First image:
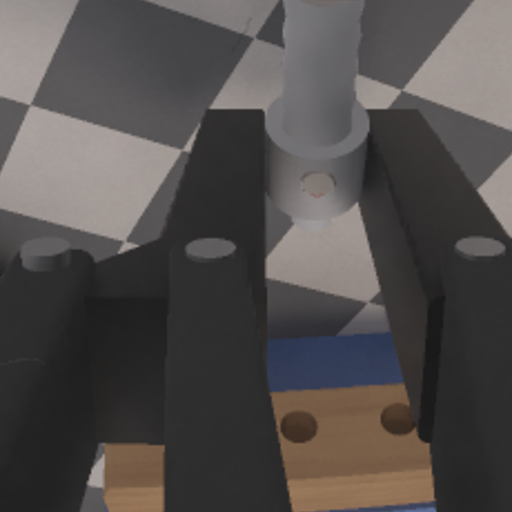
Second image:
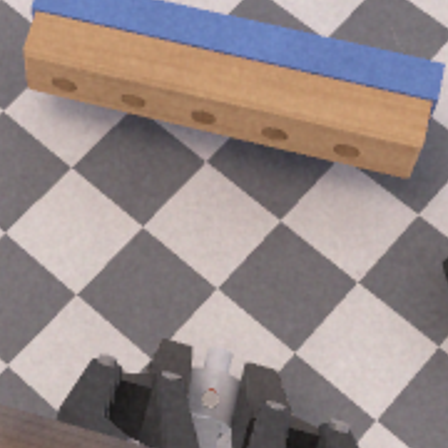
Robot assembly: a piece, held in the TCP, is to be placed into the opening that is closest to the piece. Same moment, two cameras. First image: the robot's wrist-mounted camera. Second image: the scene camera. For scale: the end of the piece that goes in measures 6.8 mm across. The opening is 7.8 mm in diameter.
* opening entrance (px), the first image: [298, 426]
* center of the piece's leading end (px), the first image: [311, 214]
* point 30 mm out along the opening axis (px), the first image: [303, 350]
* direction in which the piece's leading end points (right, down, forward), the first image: [0.00, 0.68, 0.73]
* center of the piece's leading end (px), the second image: [220, 351]
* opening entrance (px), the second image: [274, 134]
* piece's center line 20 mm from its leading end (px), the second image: [203, 422]
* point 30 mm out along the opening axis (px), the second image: [251, 227]
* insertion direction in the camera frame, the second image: [0.27, -0.86, 0.43]
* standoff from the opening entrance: 66.5 mm
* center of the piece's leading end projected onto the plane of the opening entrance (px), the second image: [273, 136]
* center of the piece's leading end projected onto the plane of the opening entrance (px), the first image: [299, 419]
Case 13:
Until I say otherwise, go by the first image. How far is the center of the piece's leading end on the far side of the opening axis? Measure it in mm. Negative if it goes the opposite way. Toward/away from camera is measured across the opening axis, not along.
+1.7
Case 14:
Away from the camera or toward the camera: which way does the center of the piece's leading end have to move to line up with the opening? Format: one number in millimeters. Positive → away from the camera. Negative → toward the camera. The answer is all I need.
-1.7
